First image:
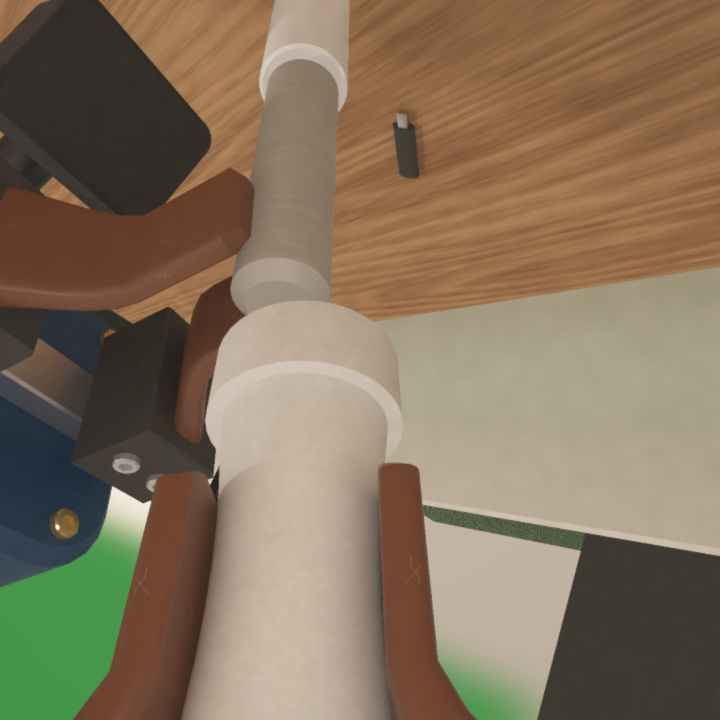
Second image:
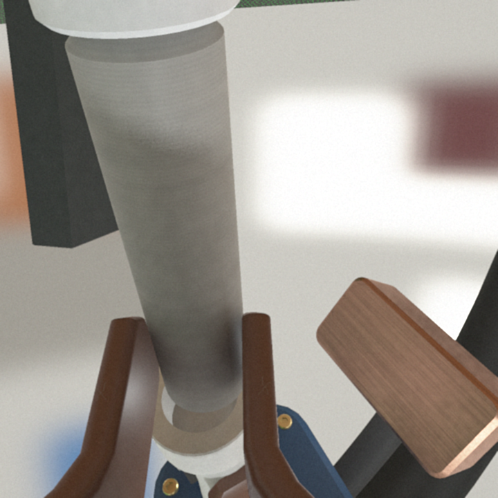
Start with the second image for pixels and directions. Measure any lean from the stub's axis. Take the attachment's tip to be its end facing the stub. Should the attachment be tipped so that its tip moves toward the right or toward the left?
Its tip should move toward the right.

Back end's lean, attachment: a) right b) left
a

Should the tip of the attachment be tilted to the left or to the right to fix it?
The tip should be tilted to the right.

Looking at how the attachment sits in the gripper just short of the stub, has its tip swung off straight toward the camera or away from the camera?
Its tip has swung 3° toward the camera.

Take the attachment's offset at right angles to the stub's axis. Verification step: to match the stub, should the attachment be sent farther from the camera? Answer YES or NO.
NO

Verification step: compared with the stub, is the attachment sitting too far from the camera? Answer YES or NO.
YES

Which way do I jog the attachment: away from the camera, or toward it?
toward

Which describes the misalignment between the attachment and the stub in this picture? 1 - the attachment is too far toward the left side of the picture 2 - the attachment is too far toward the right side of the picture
1

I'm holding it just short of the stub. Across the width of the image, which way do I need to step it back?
To the right.

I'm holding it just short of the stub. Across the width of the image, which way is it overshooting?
To the left.
